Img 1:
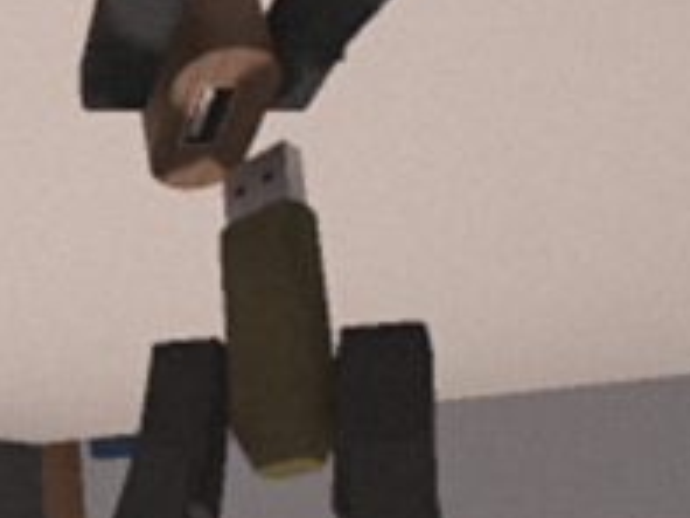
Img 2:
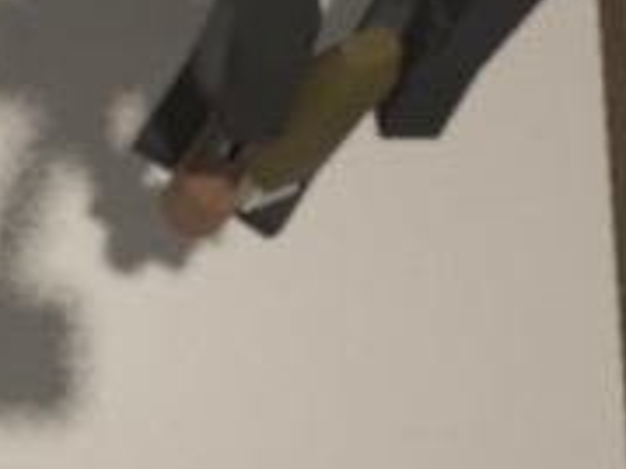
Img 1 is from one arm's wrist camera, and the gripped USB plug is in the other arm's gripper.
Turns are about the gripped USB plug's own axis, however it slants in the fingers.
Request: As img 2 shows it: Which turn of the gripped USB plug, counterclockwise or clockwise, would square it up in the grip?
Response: Clockwise
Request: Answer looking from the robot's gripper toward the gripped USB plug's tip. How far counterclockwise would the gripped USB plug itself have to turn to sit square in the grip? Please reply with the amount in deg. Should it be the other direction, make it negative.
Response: -22.6
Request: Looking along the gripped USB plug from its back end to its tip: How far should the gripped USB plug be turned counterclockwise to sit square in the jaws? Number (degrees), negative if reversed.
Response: -22.6
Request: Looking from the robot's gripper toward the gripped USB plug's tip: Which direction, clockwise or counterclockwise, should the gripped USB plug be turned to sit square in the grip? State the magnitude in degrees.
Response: Clockwise, 22.6°
